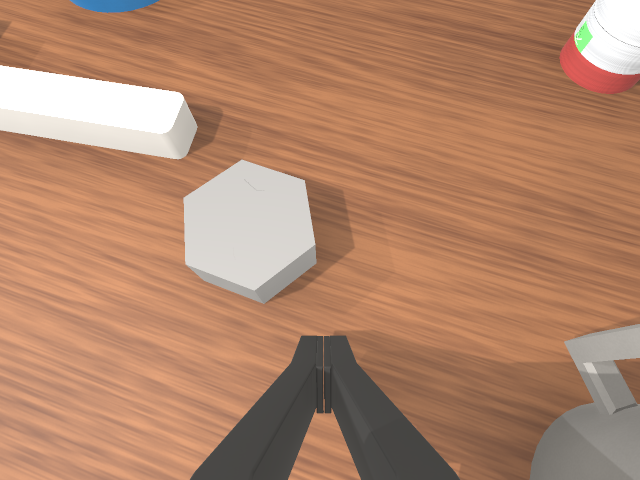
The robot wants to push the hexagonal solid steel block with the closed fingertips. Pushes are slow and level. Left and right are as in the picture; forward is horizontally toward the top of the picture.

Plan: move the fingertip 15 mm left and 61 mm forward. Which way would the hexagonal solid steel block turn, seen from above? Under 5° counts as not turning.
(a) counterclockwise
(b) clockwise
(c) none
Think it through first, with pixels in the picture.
The push goes from (323, 354) to (292, 222).
In the picture, it goes mostly up.
The center of mass is at (252, 231).
The push's line passes right of the center of mass.
Pushing up, right of the center of mass, turns it counterclockwise.
Answer: a

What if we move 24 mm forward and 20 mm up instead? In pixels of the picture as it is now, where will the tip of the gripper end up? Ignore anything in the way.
(323, 286)

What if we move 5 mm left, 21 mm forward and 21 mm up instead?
(309, 293)

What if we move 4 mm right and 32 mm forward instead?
(331, 279)

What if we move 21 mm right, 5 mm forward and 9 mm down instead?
(370, 343)
